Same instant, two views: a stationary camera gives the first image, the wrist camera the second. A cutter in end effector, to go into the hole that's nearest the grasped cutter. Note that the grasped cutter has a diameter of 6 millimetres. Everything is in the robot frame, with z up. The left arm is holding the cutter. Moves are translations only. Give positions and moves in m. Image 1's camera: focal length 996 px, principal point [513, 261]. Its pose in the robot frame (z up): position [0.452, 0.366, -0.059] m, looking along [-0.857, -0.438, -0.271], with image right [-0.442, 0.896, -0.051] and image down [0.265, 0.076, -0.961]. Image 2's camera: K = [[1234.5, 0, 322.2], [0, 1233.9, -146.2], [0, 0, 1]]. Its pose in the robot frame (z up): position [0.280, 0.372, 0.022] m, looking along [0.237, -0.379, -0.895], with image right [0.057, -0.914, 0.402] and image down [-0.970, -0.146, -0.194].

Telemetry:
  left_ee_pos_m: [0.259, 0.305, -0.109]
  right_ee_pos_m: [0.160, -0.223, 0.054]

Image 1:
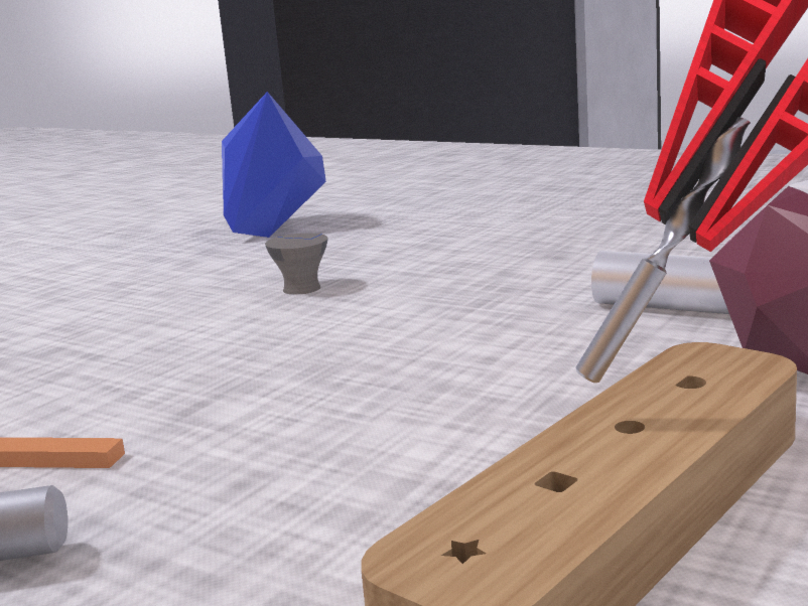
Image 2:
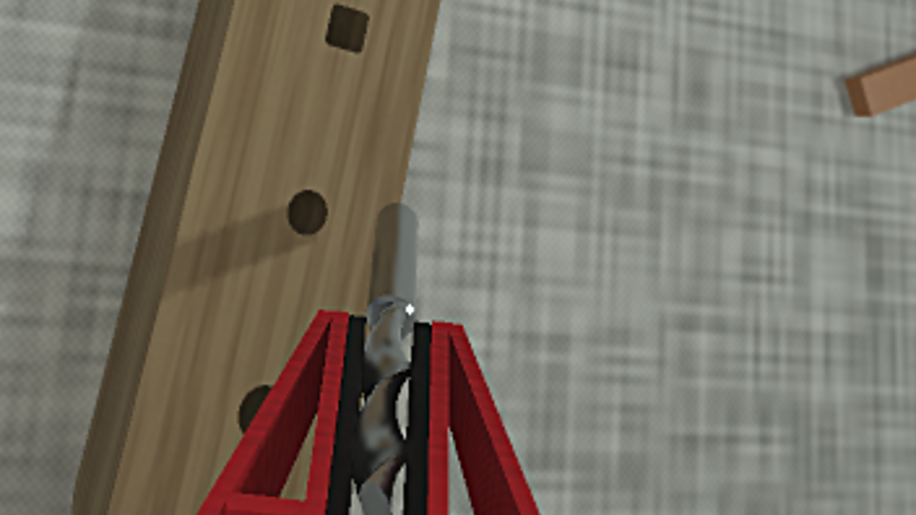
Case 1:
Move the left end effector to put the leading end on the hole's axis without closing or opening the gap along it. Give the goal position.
[0.259, 0.315, -0.109]
